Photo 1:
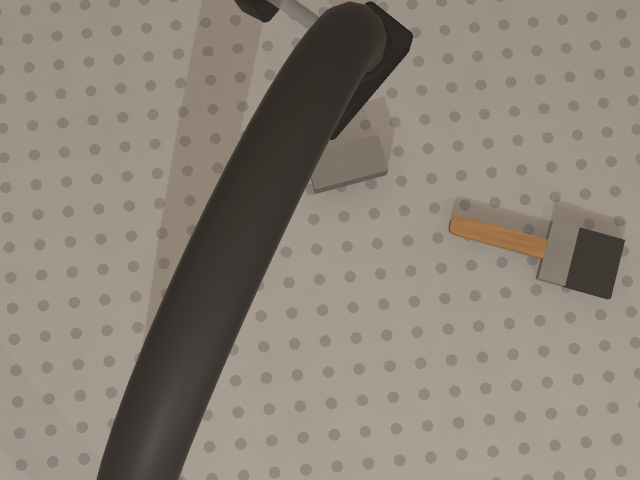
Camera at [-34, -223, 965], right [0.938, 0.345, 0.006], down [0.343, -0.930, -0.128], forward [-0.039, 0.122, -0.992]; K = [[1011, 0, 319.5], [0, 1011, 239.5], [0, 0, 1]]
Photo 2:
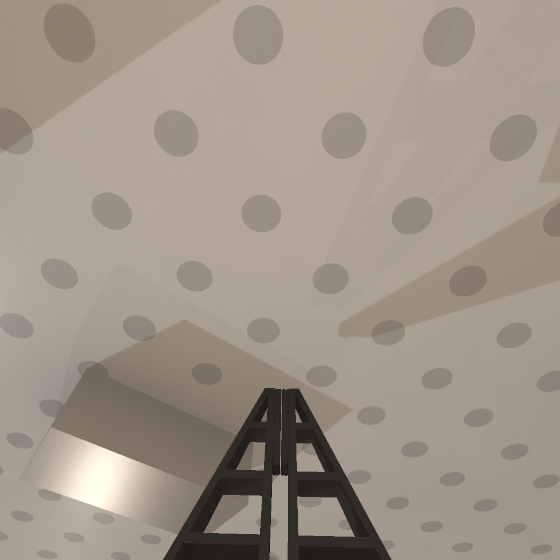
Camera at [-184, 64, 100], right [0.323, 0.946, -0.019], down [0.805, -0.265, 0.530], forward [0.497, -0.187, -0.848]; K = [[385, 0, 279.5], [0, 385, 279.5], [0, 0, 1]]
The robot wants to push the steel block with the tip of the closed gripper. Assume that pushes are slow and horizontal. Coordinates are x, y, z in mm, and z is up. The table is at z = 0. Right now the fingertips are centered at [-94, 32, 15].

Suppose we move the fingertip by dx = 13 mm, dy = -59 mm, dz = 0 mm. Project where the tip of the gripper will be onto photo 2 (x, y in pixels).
[139, 452]

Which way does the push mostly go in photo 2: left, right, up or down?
left

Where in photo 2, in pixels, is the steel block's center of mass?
[146, 459]

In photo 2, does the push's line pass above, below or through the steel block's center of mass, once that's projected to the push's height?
Above it

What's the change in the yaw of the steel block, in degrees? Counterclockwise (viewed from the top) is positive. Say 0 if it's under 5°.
25

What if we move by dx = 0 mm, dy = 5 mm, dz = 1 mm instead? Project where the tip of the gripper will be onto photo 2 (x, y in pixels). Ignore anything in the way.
[298, 393]
